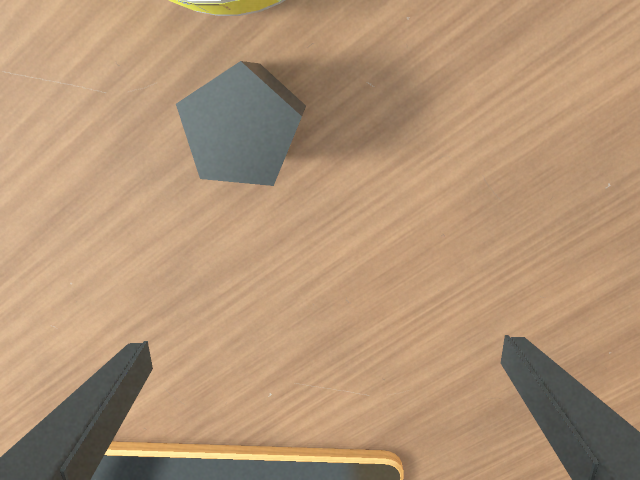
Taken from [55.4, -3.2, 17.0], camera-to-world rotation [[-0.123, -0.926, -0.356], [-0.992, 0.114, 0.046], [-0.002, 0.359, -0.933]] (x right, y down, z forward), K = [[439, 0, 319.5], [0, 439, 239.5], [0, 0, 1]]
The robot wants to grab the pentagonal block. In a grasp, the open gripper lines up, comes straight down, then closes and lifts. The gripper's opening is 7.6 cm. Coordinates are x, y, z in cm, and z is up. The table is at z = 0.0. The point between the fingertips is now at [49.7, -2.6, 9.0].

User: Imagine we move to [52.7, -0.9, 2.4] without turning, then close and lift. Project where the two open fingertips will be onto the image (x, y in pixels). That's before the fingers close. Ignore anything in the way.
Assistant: [148, 167] and [375, 163]

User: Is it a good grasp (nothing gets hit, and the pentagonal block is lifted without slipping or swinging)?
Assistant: Yes

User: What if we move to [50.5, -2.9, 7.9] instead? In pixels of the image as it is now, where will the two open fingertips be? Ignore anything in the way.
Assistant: [173, 297] and [496, 292]

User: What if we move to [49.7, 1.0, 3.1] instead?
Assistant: [110, 262] and [330, 258]

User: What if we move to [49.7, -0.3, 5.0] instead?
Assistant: [124, 282] and [374, 278]

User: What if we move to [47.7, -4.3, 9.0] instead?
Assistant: [246, 421] and [575, 416]

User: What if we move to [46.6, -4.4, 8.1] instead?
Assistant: [262, 425] and [556, 421]

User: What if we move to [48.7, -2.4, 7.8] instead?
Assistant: [173, 360] and [475, 355]

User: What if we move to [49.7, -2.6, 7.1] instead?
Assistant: [177, 309] and [473, 304]
